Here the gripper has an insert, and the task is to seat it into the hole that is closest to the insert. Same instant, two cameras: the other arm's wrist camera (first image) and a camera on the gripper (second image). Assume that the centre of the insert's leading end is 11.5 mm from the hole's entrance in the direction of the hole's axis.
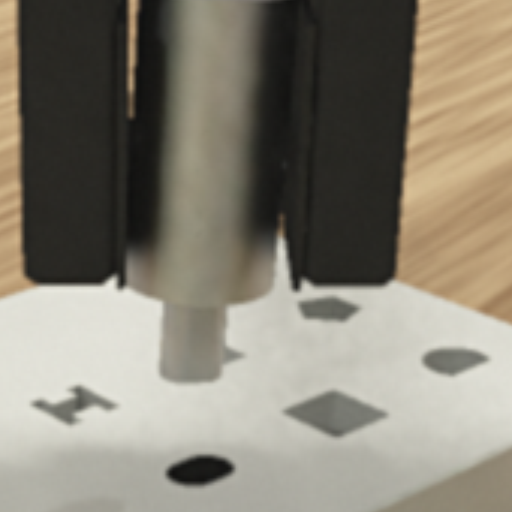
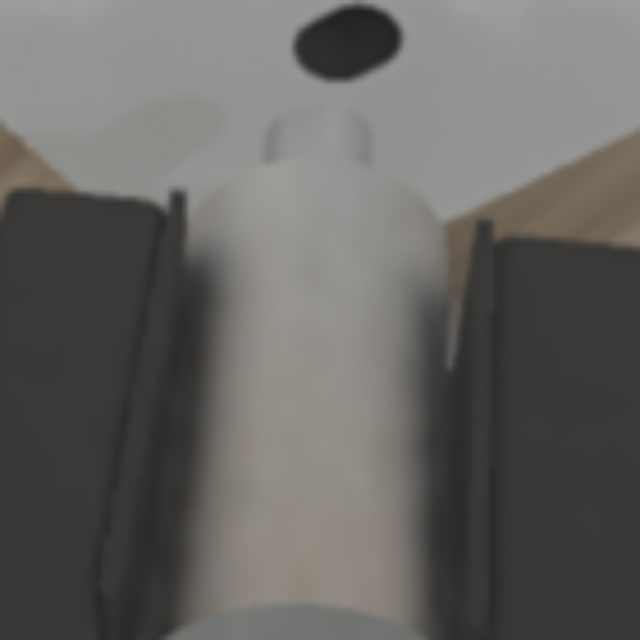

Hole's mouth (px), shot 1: (199, 470)
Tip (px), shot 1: (190, 374)
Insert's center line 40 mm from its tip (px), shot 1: (217, 18)
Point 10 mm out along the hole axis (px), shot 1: (201, 392)
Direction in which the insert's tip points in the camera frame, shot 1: [-0.04, 0.89, 0.45]
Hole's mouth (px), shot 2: (347, 43)
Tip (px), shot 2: (318, 135)
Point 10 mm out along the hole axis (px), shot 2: (337, 138)
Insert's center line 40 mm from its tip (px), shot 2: (299, 639)
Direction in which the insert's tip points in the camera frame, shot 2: [0.01, -0.63, 0.78]
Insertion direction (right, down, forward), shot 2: [0.06, -0.65, 0.76]
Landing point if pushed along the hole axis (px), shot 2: (331, 26)
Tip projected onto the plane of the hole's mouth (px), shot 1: (188, 464)
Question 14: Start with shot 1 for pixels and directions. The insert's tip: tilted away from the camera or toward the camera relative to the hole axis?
Toward
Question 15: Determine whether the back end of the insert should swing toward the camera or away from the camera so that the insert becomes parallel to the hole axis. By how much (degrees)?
Toward, 2 degrees
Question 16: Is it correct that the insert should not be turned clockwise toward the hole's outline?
Yes
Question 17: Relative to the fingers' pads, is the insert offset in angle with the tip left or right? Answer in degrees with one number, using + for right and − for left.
-3
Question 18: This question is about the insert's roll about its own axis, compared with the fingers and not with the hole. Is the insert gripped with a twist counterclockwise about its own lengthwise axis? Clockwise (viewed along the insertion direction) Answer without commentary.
Yes
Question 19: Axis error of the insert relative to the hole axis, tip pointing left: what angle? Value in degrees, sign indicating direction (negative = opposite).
3
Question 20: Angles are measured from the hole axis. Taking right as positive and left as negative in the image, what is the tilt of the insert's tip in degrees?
-3°
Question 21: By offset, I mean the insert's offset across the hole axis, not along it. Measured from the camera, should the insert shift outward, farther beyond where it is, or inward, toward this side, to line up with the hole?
Inward
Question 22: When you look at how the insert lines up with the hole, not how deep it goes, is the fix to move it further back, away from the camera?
No
